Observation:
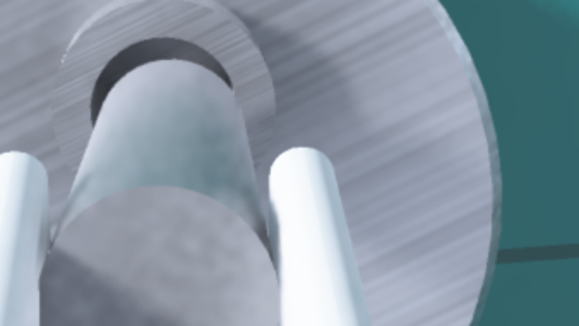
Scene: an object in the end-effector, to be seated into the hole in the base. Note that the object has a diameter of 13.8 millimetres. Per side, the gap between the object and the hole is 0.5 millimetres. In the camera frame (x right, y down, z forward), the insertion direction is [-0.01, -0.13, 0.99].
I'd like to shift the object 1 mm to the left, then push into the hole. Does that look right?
No. Swing the object's tail end 2° toward the bottom of the picture, pivoting on its tip. Then make that move, and guide it straight in.
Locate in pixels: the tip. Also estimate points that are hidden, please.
[171, 132]
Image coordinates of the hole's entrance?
[163, 109]
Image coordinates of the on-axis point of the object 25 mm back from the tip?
[166, 196]
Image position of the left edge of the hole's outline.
[90, 109]
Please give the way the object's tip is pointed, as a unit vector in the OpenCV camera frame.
[0.01, -0.08, 1.00]
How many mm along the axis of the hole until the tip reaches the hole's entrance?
Hard to tell when looking along the axis: probably 5 to 20 mm. A side view would help.
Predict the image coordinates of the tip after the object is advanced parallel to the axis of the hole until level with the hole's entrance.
[171, 109]
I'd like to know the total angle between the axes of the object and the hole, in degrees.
3
